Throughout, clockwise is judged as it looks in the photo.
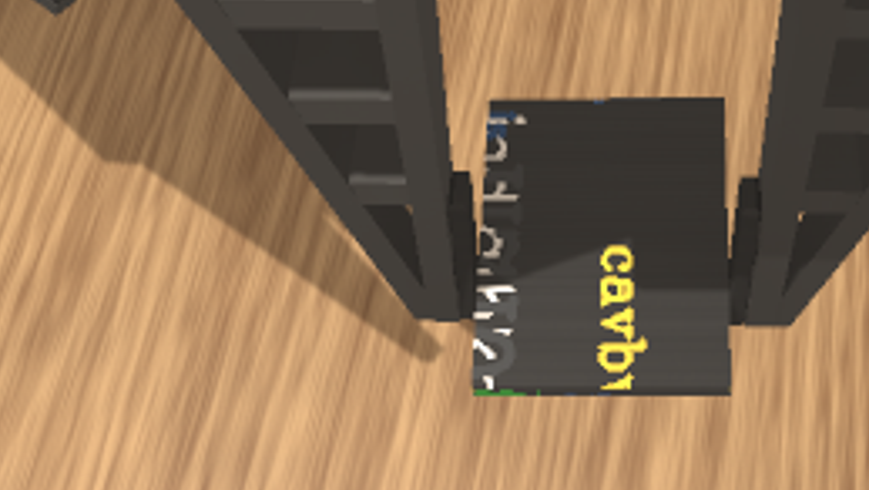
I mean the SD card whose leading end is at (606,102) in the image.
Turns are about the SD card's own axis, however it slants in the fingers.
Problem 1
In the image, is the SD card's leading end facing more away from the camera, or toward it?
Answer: away
